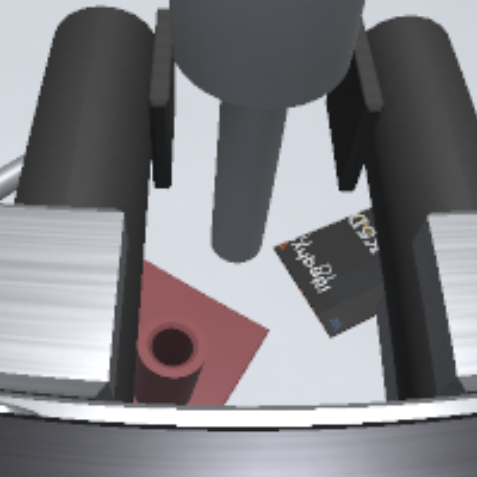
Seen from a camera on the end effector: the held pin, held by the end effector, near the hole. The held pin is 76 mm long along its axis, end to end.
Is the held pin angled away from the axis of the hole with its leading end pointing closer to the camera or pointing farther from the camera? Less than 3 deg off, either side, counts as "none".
Farther

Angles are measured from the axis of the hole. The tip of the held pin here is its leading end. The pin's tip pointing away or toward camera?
away

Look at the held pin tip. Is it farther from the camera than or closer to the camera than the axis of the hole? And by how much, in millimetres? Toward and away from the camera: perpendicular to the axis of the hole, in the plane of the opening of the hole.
Farther, 4.4 mm

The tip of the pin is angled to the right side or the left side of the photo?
It is angled to the right side.

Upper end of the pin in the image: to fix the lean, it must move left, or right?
right

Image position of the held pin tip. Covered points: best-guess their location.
(236, 240)

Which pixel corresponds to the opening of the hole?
(172, 345)

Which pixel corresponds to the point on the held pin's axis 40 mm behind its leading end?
(259, 60)

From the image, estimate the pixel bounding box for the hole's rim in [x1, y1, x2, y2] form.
[151, 326, 193, 364]

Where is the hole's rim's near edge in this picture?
(167, 363)

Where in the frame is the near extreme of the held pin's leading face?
(230, 262)

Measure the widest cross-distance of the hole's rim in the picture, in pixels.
42 px

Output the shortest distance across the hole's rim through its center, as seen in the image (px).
37 px

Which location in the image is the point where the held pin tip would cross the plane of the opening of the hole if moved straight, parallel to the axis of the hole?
(205, 334)

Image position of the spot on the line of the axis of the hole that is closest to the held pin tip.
(195, 252)

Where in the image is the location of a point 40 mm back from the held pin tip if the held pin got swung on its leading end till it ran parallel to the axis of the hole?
(294, 50)

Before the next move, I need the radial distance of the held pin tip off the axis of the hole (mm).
7.2 mm
